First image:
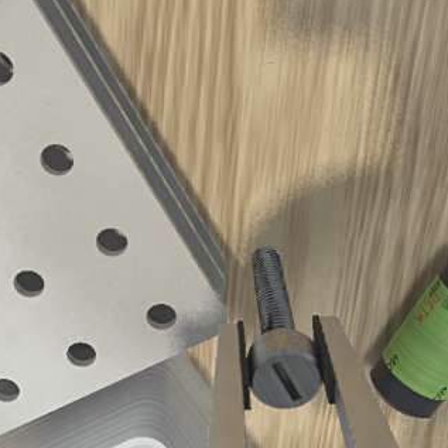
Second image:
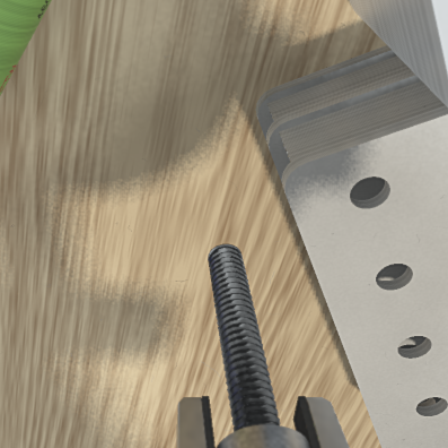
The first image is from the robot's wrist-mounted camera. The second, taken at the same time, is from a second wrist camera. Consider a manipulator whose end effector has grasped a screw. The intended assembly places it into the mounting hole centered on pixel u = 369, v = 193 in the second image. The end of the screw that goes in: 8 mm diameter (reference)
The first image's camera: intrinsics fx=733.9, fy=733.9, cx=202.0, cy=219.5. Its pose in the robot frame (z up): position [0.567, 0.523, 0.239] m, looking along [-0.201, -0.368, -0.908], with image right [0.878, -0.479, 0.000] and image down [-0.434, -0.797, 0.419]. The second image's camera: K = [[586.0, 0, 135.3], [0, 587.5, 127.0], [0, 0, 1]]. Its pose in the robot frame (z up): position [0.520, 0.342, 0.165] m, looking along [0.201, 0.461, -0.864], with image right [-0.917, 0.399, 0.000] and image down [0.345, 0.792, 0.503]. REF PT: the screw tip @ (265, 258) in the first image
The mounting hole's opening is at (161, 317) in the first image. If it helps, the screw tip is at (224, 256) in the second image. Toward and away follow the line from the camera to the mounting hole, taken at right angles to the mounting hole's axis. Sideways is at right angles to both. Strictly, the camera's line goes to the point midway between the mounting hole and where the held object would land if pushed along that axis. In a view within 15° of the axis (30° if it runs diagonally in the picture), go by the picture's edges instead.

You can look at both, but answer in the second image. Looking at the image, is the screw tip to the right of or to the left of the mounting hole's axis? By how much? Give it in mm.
Left, 34 mm
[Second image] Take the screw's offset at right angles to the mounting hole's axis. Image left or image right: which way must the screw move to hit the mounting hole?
Image right
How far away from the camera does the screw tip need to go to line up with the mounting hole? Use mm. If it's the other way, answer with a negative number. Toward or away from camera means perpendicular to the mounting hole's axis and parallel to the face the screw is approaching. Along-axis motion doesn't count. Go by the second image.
-4
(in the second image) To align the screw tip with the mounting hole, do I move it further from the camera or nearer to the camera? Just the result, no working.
Nearer
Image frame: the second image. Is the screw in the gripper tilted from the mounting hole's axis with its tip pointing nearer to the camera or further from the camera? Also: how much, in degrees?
0°
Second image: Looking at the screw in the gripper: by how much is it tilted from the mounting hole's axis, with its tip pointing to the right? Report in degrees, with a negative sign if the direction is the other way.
0
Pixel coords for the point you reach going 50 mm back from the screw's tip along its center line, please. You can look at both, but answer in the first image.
(284, 371)
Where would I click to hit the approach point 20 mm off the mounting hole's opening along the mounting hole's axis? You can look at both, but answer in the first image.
(157, 359)
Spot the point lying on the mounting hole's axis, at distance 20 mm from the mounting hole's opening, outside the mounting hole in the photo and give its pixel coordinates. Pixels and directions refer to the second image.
(407, 258)
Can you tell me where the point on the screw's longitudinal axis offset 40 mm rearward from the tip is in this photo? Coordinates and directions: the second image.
(255, 421)
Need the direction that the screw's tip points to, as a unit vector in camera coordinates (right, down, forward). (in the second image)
[0.00, -0.50, 0.86]
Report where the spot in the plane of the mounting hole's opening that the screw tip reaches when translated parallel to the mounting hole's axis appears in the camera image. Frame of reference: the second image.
(223, 251)
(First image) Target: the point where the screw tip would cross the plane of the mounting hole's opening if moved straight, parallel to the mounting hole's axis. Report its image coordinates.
(265, 256)
